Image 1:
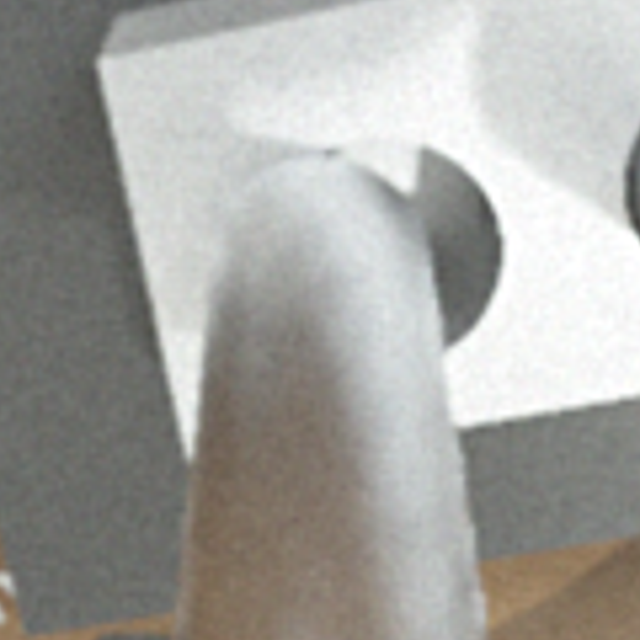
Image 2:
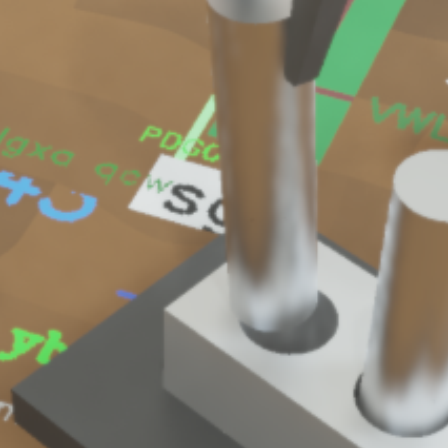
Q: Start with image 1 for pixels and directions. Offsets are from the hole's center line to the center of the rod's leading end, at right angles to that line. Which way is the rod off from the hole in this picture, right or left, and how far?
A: Left, 6 mm
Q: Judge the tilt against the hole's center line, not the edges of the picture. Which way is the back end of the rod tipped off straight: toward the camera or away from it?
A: The back end is tipped away from the camera.
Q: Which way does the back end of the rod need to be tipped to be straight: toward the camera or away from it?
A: The back end needs to be tipped toward the camera.
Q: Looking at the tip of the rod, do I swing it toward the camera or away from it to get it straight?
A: Away
